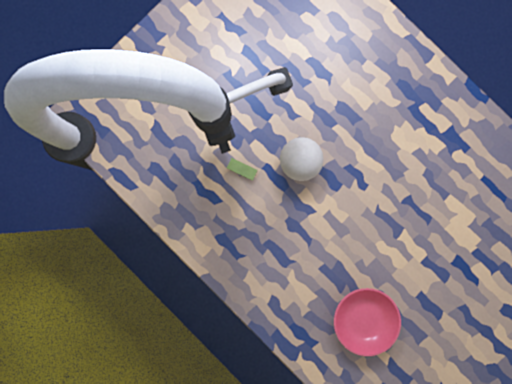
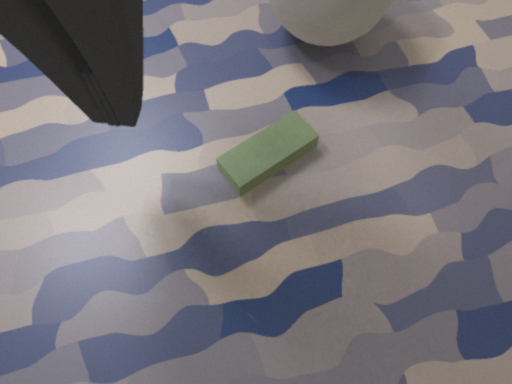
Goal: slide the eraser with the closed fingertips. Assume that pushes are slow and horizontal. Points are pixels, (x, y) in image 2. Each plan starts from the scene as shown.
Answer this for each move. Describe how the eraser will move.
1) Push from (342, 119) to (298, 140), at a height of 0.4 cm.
It slides along with almost no turn.
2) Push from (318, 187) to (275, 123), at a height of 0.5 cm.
It slides, and turns counterclockwise by about 55° (seen from above).
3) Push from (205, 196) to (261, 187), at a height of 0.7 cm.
It slides, and turns counterclockwise by about 30° (seen from above).
